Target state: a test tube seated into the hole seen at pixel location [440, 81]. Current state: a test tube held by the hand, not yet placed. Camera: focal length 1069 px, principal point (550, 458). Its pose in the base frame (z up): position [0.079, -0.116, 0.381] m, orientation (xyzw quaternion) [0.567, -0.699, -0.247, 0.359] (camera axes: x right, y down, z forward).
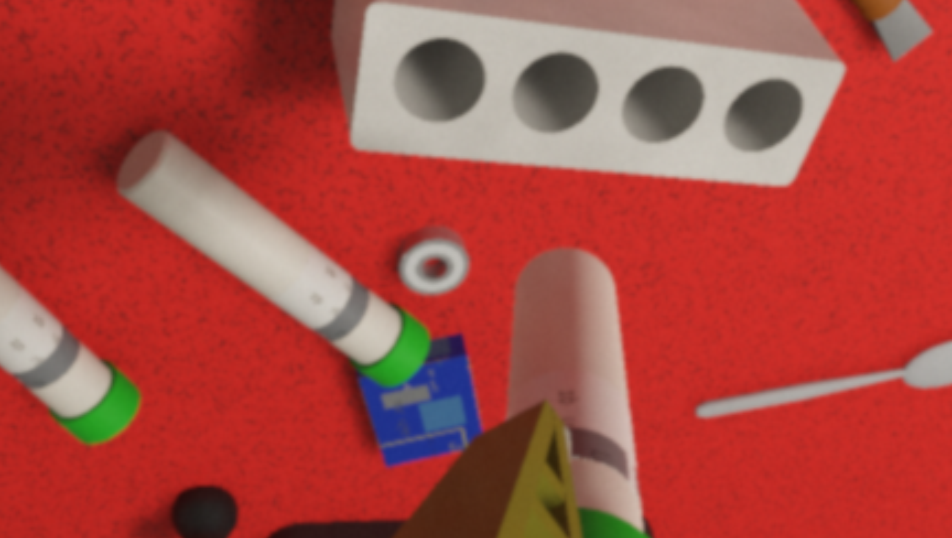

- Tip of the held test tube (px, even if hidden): (564, 293)
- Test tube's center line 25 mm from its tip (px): (566, 346)
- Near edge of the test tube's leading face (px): (554, 252)
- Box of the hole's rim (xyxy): [393, 37, 485, 122]
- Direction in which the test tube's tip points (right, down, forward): [0.00, -0.55, 0.83]
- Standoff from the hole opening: 62.6 mm
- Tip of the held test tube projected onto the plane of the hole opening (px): (508, 130)
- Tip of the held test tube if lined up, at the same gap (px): (488, 245)
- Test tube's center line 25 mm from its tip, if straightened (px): (592, 373)
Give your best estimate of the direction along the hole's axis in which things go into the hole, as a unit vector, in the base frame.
[0.00, 0.00, -1.00]
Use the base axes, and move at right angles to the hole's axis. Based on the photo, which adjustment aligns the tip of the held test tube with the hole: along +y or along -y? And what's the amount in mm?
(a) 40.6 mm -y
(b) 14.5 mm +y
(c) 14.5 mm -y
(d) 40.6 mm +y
b
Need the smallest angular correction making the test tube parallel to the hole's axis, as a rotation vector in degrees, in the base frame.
[11, -18, 0]
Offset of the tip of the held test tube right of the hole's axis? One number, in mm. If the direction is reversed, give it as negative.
+12.2
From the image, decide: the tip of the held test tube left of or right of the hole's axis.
Right
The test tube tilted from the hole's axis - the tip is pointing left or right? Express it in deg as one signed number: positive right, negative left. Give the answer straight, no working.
+8
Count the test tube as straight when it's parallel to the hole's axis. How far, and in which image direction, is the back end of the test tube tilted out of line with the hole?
8° to the left
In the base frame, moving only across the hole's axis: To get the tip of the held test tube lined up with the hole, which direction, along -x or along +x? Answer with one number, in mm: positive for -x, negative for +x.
-17.5
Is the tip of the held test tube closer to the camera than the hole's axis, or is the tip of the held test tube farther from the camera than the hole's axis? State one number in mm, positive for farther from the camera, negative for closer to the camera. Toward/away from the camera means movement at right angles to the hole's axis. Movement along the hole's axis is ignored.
+19.2
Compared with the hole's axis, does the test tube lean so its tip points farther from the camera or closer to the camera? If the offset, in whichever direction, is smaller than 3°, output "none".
Farther
